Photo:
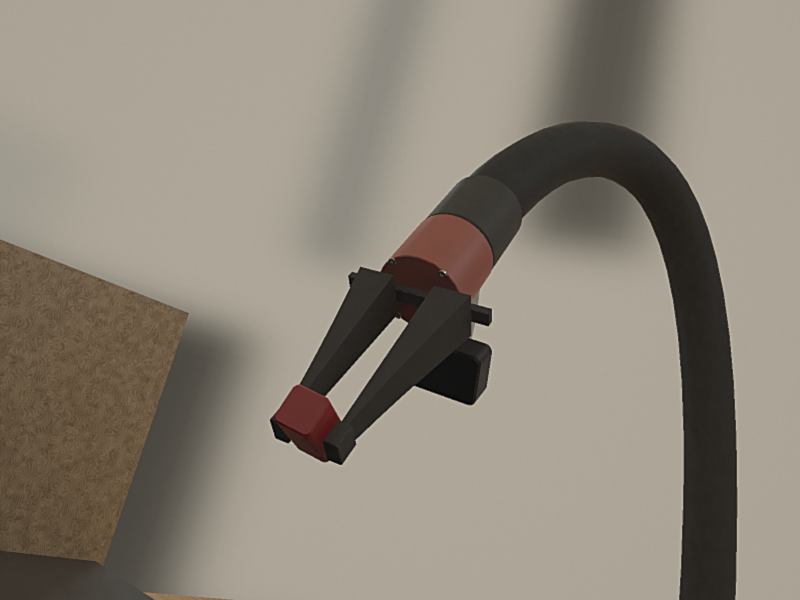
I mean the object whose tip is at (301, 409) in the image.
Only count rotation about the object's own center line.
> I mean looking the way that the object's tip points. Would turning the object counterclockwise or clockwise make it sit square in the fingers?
clockwise

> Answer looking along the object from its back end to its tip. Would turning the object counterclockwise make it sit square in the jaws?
no

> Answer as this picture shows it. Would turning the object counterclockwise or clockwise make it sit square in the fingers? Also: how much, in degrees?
counterclockwise, 4 degrees

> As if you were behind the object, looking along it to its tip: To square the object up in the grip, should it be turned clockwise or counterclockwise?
clockwise
